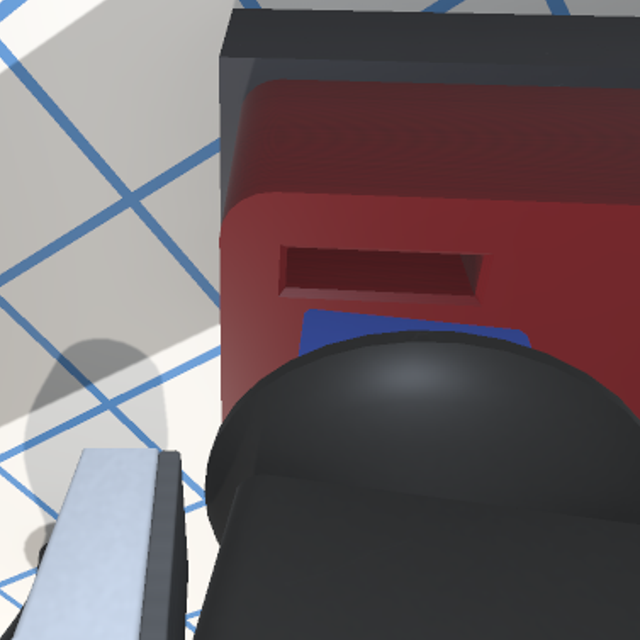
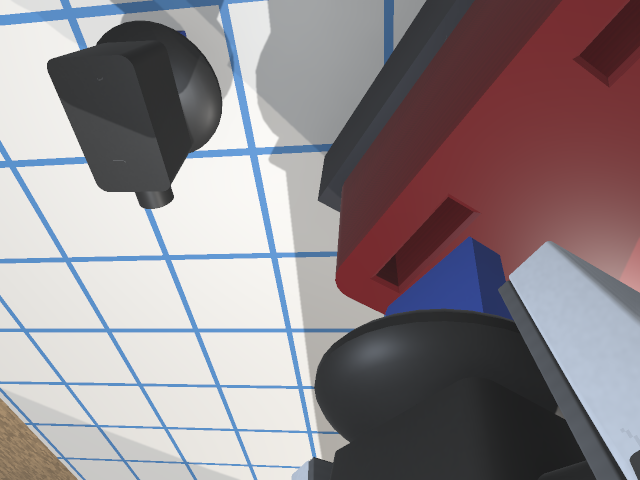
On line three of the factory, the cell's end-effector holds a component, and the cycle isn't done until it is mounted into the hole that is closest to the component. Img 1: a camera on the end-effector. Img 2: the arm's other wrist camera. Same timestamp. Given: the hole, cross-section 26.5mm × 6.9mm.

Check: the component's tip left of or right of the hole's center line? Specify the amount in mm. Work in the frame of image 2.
1.9 mm right
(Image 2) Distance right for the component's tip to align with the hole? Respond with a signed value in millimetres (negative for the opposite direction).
-1.9
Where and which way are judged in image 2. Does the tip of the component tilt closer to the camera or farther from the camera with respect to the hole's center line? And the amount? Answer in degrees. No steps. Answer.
1° closer
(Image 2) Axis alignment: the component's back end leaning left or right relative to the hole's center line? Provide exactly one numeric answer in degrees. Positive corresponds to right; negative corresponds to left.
-6
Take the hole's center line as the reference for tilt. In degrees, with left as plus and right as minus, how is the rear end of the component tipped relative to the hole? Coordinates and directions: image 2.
+6°
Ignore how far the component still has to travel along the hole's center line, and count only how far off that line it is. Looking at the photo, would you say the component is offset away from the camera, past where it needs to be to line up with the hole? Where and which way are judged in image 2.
No
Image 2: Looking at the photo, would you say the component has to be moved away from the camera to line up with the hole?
Yes
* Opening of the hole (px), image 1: (382, 275)
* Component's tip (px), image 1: (409, 339)
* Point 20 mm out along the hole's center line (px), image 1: (400, 378)
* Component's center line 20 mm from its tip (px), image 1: (419, 461)
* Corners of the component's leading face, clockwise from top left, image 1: (310, 308), (519, 329), (509, 370), (307, 348)
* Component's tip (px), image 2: (437, 281)
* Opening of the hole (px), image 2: (421, 248)
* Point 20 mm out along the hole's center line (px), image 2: (433, 313)
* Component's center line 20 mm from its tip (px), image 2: (441, 367)
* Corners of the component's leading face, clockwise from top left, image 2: (388, 306), (469, 236), (495, 252), (411, 318)
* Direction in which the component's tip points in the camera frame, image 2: [0.18, -0.63, 0.75]
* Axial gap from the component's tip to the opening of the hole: 12.5 mm
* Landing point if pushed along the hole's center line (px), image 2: (429, 243)
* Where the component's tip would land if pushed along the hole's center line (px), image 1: (397, 279)
